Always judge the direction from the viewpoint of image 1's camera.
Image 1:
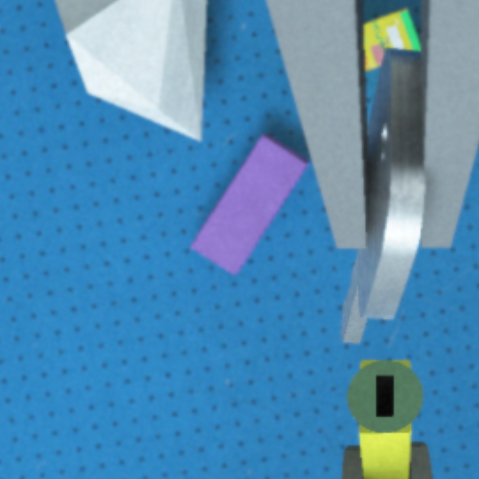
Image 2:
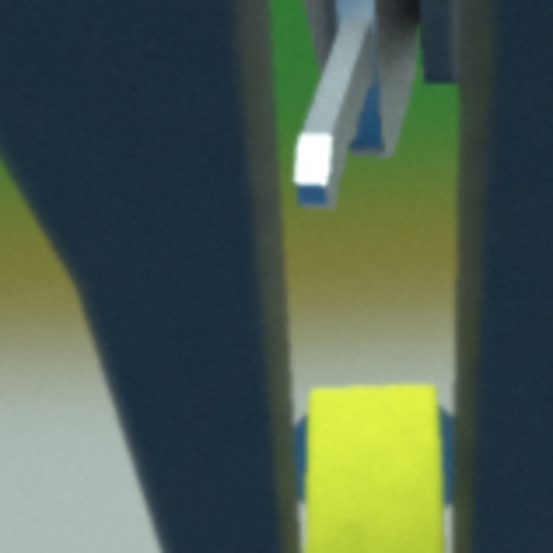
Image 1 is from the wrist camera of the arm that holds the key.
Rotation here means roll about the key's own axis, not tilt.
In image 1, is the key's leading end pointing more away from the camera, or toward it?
away
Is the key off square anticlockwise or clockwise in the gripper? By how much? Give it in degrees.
anticlockwise, 0.1°
